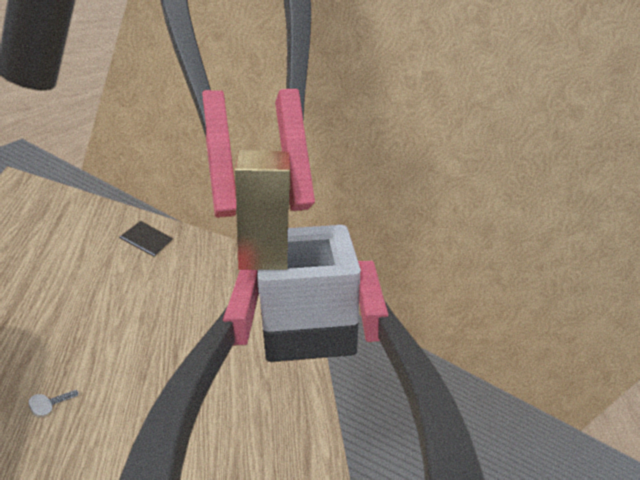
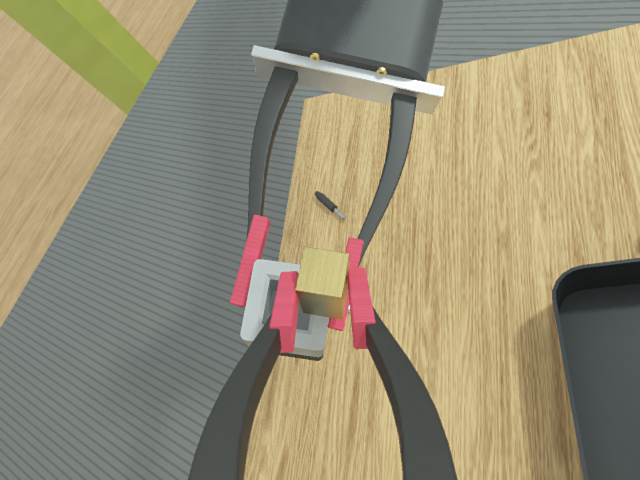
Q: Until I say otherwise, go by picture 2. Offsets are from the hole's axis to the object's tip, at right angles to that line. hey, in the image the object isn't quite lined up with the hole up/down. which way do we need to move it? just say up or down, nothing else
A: down
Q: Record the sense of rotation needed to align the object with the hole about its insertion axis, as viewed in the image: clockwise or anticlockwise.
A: anticlockwise
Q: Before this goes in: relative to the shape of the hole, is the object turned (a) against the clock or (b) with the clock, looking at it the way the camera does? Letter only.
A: b
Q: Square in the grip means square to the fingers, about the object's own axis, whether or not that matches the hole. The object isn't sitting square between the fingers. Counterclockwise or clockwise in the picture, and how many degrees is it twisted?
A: Clockwise, 13°
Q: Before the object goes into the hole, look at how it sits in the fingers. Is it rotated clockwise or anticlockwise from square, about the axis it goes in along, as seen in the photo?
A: It's rotated clockwise from square.
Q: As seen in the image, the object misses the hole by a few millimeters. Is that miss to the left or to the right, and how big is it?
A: To the right, 17.2 mm
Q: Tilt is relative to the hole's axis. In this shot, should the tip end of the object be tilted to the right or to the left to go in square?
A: It should be tilted to the left.
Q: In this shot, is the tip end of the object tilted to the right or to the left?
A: It's tilted to the right.
